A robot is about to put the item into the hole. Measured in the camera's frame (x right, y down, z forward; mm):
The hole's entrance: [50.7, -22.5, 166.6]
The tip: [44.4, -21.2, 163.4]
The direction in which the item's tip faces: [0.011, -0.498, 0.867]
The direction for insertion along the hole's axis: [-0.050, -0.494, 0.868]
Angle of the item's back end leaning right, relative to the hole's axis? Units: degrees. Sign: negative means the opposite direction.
-4
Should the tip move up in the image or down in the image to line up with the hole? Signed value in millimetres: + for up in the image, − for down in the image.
-0.4
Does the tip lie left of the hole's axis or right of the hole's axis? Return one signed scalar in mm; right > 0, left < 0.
-6.5
